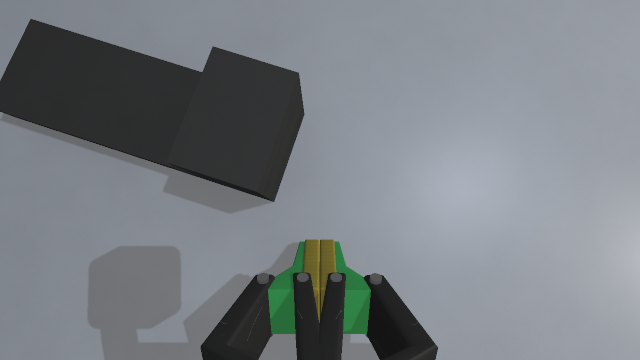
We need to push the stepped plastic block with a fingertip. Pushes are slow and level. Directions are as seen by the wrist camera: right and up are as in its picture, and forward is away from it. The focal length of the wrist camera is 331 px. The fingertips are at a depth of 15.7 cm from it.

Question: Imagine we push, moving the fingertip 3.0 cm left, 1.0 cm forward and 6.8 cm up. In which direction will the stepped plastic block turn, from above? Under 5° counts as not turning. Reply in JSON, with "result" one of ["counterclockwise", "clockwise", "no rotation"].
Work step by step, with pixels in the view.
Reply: The push goes from (319, 261) to (260, 121).
In the view, it goes mostly up.
The center of mass is at (180, 116). Projected to the push's height, it's at (186, 121).
The push's line passes right of the center of mass.
Pushing up, right of the center of mass, turns it counterclockwise.
Answer: {"result": "counterclockwise"}
